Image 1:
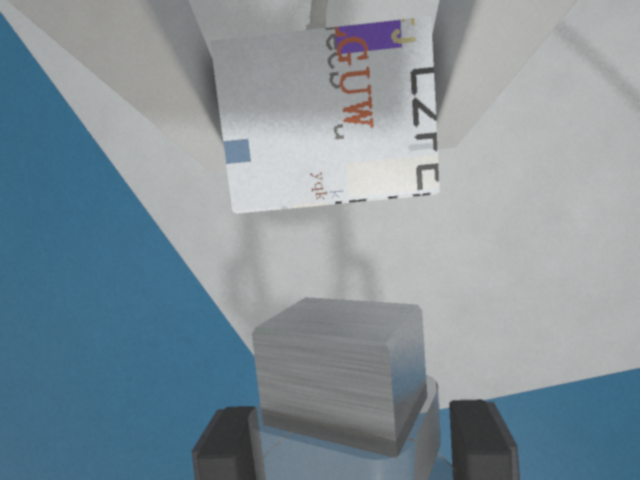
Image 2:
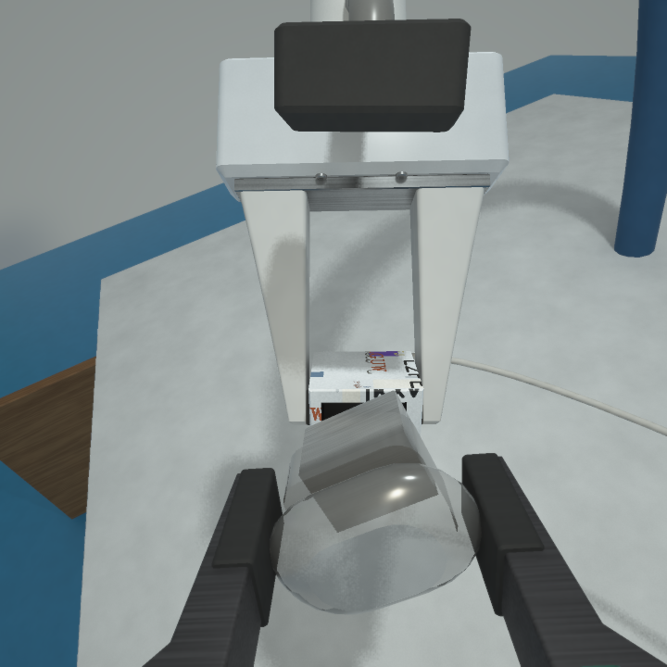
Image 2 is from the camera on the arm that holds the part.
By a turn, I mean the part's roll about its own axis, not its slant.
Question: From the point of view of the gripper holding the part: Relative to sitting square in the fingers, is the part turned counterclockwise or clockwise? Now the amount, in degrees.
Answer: 21.9 degrees counterclockwise

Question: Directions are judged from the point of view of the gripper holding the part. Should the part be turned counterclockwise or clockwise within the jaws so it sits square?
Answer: clockwise

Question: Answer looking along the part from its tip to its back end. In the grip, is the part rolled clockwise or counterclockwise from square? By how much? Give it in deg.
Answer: 21.9 degrees clockwise

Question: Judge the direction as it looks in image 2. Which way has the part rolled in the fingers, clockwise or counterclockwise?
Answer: counterclockwise
